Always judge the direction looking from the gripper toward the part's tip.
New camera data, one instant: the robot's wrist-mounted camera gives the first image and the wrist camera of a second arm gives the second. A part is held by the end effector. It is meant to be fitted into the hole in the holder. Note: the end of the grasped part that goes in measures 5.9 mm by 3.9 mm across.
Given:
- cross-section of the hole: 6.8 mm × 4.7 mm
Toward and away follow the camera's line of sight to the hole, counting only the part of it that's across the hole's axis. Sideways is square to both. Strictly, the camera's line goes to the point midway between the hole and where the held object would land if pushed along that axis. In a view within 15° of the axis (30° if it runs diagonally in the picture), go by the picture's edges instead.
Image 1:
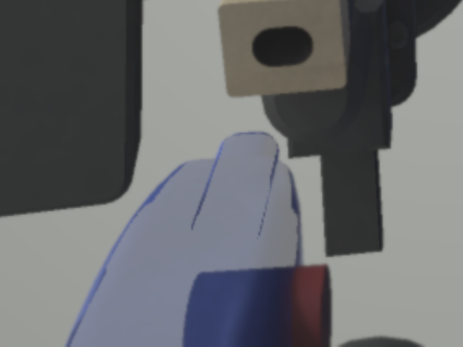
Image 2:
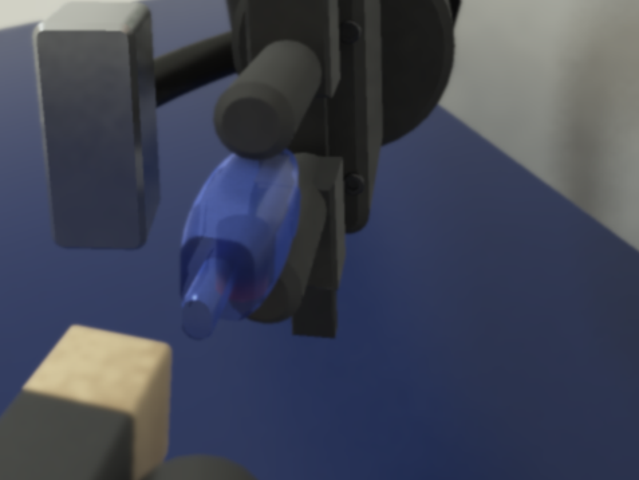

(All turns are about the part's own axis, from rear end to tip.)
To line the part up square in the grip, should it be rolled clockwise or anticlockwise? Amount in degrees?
clockwise, 5°
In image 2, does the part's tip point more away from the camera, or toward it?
toward
